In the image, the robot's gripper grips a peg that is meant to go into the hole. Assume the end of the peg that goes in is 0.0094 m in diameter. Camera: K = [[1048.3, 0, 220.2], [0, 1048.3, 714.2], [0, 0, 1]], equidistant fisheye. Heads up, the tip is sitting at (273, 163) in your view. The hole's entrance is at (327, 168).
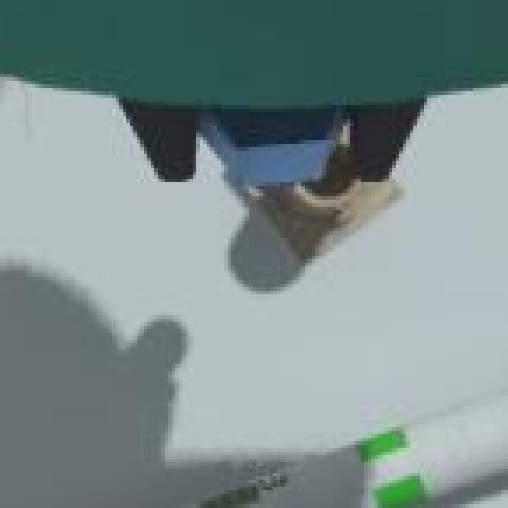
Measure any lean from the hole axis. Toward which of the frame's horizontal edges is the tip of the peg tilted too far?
Toward the bottom edge

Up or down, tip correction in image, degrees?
Up 7°

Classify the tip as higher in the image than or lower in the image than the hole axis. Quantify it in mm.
1.5 mm lower

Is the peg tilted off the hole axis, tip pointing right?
Yes

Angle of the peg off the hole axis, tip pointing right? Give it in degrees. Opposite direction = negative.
3

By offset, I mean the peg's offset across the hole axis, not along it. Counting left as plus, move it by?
-9.6 mm

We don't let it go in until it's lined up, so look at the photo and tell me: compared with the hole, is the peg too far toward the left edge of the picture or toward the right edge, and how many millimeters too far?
Toward the left edge, 9.6 mm

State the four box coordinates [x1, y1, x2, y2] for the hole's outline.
[295, 138, 358, 198]

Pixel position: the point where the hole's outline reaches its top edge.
(327, 138)

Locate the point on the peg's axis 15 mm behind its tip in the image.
(273, 137)

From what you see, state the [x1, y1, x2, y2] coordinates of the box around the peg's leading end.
[240, 133, 305, 193]

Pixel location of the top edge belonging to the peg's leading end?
(273, 133)

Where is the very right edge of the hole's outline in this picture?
(358, 169)

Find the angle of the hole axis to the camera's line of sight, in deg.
9

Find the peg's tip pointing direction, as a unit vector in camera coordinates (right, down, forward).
[0.05, -0.28, 0.96]

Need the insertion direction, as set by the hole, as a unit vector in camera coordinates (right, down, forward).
[0.00, -0.40, 0.92]

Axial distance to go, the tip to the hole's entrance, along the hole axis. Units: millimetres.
Can't tell exactly from nearly end-on: probably 5 to 24 mm. A side view would help.

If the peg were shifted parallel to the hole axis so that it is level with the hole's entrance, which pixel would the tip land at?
(267, 175)

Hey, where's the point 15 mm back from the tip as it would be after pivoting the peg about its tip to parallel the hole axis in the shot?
(279, 150)
